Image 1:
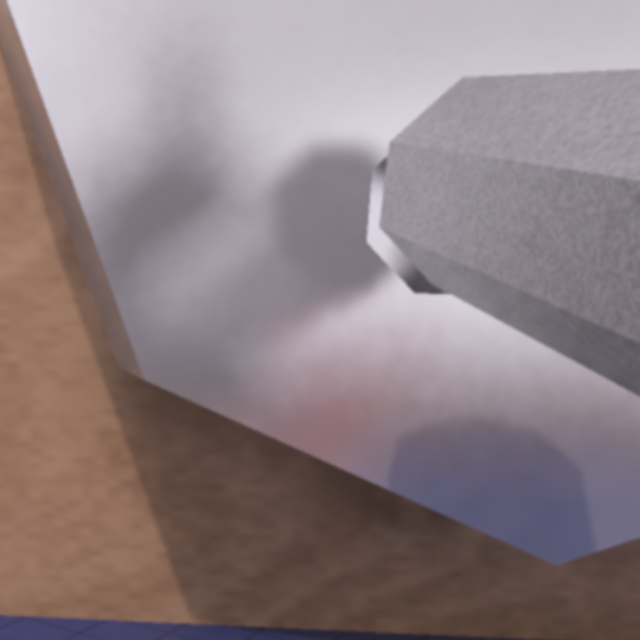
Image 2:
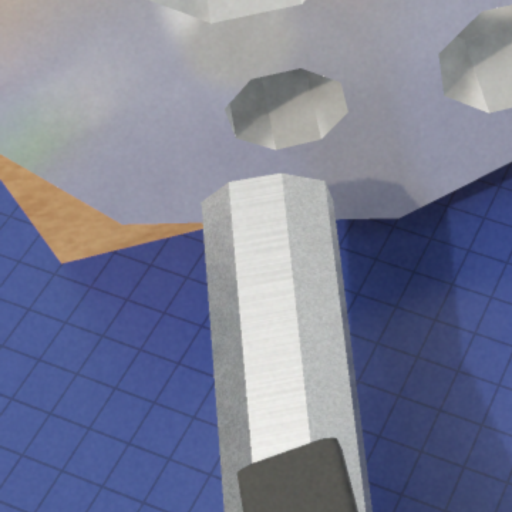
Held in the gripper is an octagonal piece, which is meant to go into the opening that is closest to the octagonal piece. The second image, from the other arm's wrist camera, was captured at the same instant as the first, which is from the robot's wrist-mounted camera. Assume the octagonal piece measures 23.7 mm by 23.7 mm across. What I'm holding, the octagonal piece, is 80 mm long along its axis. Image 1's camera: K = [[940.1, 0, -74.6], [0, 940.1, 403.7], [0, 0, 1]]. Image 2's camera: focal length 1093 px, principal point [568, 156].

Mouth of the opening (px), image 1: [458, 207]
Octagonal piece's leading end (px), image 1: [492, 183]
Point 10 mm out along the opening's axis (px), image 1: [498, 200]
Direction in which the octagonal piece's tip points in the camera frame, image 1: [0.16, -0.31, 0.94]
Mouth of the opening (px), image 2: [287, 110]
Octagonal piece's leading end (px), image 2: [268, 201]
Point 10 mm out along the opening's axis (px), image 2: [295, 147]
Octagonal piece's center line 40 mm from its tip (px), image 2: [288, 399]
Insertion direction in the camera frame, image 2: [-0.30, -0.78, 0.56]
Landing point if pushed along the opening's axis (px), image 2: [253, 116]
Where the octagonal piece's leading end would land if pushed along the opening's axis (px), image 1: [406, 202]
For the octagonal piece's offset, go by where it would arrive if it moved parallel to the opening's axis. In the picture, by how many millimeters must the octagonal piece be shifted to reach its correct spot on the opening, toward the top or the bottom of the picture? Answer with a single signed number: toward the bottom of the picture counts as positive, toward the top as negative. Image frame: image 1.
+2.1 mm
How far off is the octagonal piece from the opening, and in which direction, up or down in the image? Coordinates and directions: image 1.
2.1 mm up
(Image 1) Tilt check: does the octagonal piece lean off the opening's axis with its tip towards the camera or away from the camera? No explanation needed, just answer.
Away
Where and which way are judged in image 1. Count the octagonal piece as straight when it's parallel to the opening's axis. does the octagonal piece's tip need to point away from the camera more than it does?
no
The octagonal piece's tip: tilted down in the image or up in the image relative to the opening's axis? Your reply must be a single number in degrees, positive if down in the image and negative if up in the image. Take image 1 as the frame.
-10
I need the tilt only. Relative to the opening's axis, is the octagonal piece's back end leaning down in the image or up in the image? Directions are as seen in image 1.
Down
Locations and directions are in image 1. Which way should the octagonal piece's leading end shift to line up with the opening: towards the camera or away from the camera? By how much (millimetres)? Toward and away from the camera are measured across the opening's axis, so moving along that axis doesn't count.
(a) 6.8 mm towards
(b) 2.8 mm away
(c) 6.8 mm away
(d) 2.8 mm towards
c
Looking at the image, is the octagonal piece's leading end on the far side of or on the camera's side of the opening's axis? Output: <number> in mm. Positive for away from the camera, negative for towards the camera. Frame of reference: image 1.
-6.8
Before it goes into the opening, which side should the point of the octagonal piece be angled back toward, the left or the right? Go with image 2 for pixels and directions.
It should be angled back toward the left.
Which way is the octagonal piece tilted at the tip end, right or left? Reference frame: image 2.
Right
